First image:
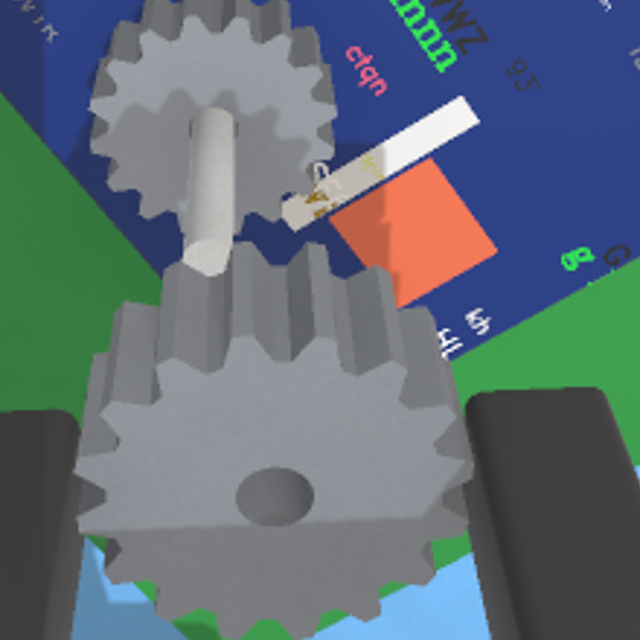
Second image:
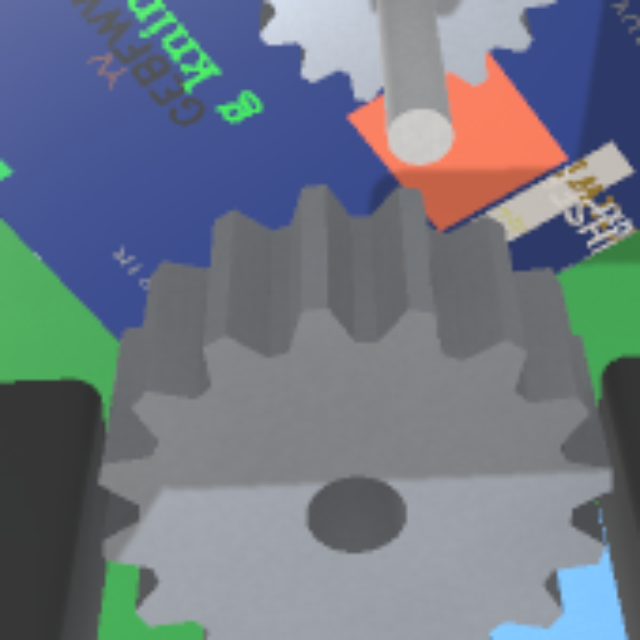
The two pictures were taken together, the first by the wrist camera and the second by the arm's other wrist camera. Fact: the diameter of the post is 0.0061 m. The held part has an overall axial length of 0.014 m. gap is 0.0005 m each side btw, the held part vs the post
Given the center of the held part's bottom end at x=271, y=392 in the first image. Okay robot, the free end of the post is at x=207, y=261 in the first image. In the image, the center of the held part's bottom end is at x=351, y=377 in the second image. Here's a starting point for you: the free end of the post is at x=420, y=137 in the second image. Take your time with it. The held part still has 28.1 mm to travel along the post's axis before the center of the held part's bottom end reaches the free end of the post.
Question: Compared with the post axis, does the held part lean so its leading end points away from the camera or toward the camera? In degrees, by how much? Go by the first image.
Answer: toward, 1°
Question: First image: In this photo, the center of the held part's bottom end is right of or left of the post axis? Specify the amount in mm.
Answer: right, 7.0 mm
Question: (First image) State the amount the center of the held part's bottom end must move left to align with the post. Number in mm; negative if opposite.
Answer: +7.0
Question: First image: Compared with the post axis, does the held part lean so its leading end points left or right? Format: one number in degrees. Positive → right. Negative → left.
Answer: 0
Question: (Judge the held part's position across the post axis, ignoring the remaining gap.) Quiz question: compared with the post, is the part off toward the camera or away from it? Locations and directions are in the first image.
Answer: Toward it
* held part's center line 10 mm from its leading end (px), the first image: x=273, y=465
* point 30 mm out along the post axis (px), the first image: x=200, y=432
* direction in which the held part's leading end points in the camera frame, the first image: [-0.04, -0.41, 0.91]
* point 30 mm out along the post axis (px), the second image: x=445, y=360
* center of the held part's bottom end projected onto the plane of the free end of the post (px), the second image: x=344, y=167
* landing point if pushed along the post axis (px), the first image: x=266, y=237
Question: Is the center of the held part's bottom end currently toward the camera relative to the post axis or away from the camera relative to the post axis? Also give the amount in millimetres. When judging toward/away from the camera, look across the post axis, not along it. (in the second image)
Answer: away, 2.7 mm
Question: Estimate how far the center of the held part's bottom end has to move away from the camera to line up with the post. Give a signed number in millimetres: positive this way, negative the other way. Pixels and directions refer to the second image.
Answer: -2.7
